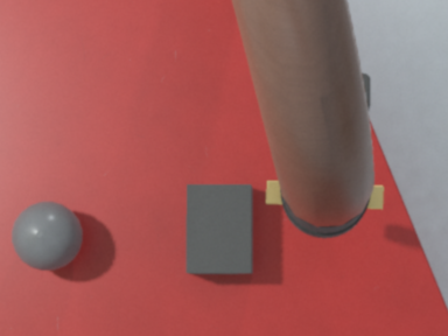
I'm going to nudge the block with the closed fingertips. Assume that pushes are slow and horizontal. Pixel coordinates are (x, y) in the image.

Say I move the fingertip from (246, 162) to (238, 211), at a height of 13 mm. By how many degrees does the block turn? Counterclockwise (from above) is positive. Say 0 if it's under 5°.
-12
